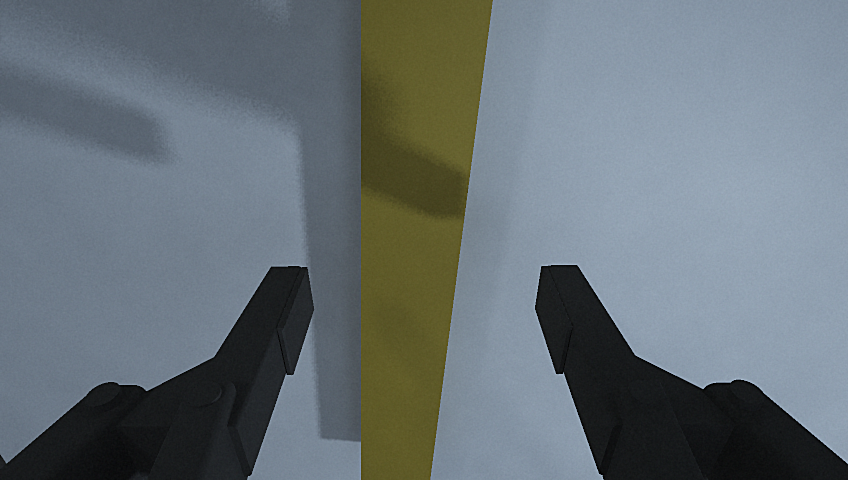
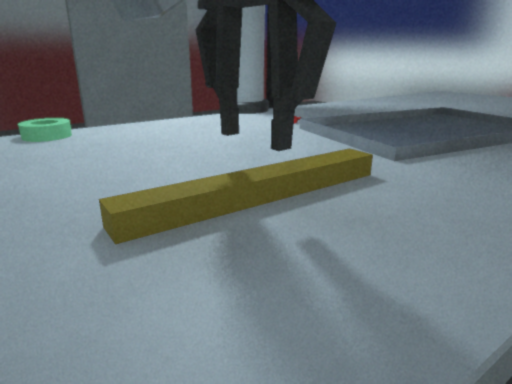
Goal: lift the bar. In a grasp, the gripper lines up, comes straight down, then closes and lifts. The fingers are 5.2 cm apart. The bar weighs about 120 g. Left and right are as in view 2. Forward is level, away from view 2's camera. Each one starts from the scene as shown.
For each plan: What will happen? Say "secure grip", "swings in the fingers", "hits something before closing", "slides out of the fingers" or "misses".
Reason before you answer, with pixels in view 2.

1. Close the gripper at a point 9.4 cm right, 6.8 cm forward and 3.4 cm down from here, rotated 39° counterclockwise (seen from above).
Open fingertips: [325, 158] and [381, 162]
Their height above the table: 1.1 cm
Way in: clear.
The fingers overlap it by 0.9 cm from their tips.
They meet a corner or a slope.
That's too steep for friction to hold.
Answer: slides out of the fingers

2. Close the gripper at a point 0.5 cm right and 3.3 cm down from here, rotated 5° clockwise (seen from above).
Open fingertips: [242, 174] and [280, 192]
Their height above the table: 1.1 cm
Way in: clear.
The fingers overlap it by 0.9 cm from their tips.
Width at the pads: 2.7 cm
Once gripped, the pads press on it head-on.
Weight: about 120 g
Center of mass: [260, 184], 0.0 cm horizontally from the middle of where it's gripped
The pads can hold that.
Answer: secure grip

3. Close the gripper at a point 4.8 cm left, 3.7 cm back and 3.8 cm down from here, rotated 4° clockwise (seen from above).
Open fingertips: [169, 195] and [201, 219]
Their height above the table: 0.7 cm
Way in: clear.
The fingers overlap it by 1.3 cm from their tips.
Width at the pads: 2.7 cm
Once gripped, the pads press on it head-on.
Weight: about 120 g
Center of mass: [260, 184], 6.5 cm horizontally from the middle of where it's gripped
The pads can hold that.
Answer: secure grip

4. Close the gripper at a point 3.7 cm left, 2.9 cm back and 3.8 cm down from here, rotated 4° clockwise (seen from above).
Open fingertips: [185, 191] and [219, 215]
Their height above the table: 0.7 cm
Way in: clear.
The fingers overlap it by 1.3 cm from their tips.
Width at the pads: 2.7 cm
Once gripped, the pads press on it head-on.
Weight: about 120 g
Center of mass: [260, 184], 5.1 cm horizontally from the middle of where it's gripped
The pads can hold that.
Answer: secure grip

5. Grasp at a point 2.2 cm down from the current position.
Open fingertips: [233, 161] and [276, 177]
Their height above the table: 2.3 cm
Way in: clear.
Between the pads: nothing. They close 0.3 cm short of it.
Answer: misses

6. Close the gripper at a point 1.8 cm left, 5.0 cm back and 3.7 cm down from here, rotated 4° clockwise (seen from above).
Open fingertips: [206, 200] and [247, 227]
Their height above the table: 0.8 cm
Way in: a finger hits the bar at [197, 186].
Answer: hits something before closing
